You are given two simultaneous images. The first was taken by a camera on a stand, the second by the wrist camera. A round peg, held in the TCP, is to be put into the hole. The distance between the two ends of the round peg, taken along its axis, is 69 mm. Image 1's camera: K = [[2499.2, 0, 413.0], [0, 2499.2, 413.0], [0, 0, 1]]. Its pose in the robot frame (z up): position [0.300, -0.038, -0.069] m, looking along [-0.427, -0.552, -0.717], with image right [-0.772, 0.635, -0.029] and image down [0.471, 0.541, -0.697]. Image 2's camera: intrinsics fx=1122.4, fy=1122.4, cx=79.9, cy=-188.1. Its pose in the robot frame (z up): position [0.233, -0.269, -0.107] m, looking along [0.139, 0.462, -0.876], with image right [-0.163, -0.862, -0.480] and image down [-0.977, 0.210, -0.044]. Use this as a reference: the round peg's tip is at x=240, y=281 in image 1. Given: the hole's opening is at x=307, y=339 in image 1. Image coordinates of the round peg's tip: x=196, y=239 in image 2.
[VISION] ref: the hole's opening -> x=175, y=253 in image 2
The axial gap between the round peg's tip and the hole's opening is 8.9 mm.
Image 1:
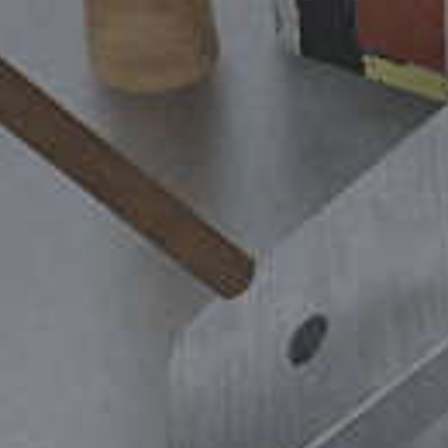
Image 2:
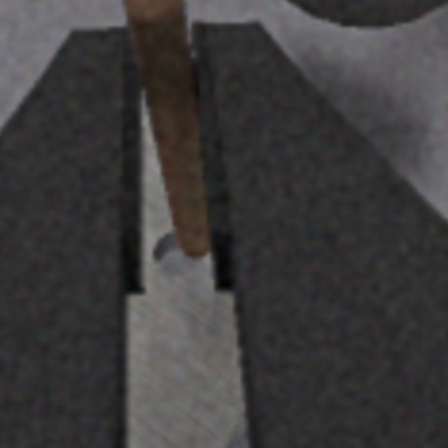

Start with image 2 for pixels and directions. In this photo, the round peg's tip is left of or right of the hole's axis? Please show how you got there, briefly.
Tip at x=196, y=239, hole at x=175, y=253
Gap along the axis ≈ 8.9 mm
Pushed straight in, it lands at x=197, y=263
Its miss has a component of 21.4 px right
Scale that way ≈ 7.22 px/mm
Offset = 21.4 / 7.22 = 3.0 mm
So: Right

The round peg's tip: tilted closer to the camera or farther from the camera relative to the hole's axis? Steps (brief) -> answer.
If it were straight, the round peg would be seen about 21° from end-on
It's seen about 16° from end-on
Its rear end leans 21 - 16 = 5° closer to the camera, so its tip points farther from the camera
So: Farther

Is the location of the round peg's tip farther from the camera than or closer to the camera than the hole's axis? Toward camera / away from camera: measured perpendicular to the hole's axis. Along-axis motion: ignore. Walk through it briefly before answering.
Image 2: tip at x=196, y=239, hole at x=175, y=253
Image 1: tip at x=240, y=281, hole at x=307, y=339
Let g be the gap along the axis, d the offset away from image 2's camera, and s the offset to the right in image 2
s ≈ 3.0 mm
In image 2 it looks 1.6 mm out along the axis: 0.35 g + 0.94 d - 0.02 s = 1.6
In image 1 it looks 9.2 mm out along the axis: 0.87 g - 0.03 d + 0.5 s = 9.2
Solving: g = 8.8 mm, d = -1.5 mm
So: Closer

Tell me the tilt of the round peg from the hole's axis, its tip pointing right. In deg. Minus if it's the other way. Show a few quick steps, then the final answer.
Tip at x=196, y=239
50 mm back along its center line: x=168, y=85
If it were straight, that would be at x=184, y=45
The difference has a component of 18.9 px left
At about 10.2 px/mm, that's 18.9 / 10.2 = 1.9 mm
Its rear end leans asin(1.9 / 50) = 2° that way, so its tip points right
So: 2
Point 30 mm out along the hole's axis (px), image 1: x=87, y=197
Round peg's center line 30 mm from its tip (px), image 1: x=31, y=115
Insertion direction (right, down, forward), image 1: [0.71, 0.45, 0.54]
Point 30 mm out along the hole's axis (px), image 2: x=166, y=159
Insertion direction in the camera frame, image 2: [0.10, 0.67, 0.74]
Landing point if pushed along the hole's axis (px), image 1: x=302, y=321

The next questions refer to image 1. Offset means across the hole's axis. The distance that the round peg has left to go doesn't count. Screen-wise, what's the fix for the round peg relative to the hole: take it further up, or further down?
Take it further down on the screen.

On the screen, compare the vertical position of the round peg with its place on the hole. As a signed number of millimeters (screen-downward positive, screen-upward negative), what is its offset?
-1.3 mm
